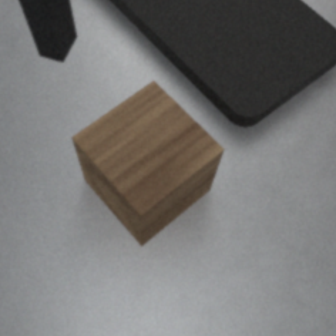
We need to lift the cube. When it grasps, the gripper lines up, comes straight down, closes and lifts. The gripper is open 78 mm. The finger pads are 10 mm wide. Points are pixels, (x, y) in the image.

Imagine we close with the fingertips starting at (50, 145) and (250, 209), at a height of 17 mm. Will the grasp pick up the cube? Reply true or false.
true
